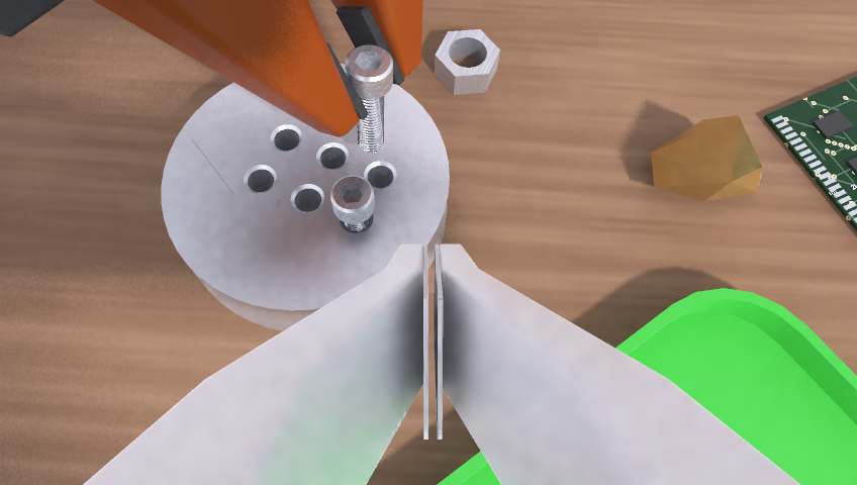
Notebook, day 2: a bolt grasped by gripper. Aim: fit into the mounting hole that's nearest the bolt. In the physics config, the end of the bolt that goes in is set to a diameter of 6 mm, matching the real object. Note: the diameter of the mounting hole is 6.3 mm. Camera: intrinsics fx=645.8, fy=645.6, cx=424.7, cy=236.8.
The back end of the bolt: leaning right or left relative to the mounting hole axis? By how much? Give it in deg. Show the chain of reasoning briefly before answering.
Leading end at (371, 142)
20 mm back along its center line: (369, 85)
If it were straight, that would be at (365, 87)
The difference has a component of 4.7 px right
At about 4.98 px/mm, that's 4.7 / 4.98 = 0.9 mm
Its back end leans asin(0.9 / 20) = 3° that way, so its leading end points left
Answer: right, 3 degrees
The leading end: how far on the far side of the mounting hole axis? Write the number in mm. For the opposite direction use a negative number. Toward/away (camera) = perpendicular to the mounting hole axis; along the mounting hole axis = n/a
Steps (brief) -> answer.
Leading end at (371, 142), mounting hole at (380, 175)
Gap along the axis ≈ 8.1 mm
Pushed straight in, it lands at (373, 161)
Its miss has a component of 14.2 px away from the camera
Scale that way ≈ 3.6 px/mm
Offset = 14.2 / 3.6 = 3.9 mm
Answer: 3.9
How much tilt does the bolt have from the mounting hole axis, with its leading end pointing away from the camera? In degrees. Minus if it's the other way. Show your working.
Leading end at (371, 142)
20 mm back along its center line: (369, 85)
If it were straight, that would be at (365, 87)
The difference has a component of 1.8 px away from the camera
At about 4.01 px/mm, that's 1.8 / 4.01 = 0.4 mm
Its back end leans asin(0.4 / 20) = 1° that way, so its leading end points toward the camera
Answer: -1
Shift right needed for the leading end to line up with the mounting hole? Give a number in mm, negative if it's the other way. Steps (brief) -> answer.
Leading end at (371, 142), mounting hole at (380, 175)
Gap along the axis ≈ 8.1 mm
Pushed straight in, it lands at (373, 161)
Its miss has a component of 5.7 px left
Scale that way ≈ 4.19 px/mm
Offset = 5.7 / 4.19 = 1.4 mm
Answer: 1.4
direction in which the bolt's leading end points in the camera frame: [-0.06, 0.45, 0.89]
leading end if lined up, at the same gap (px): (378, 156)
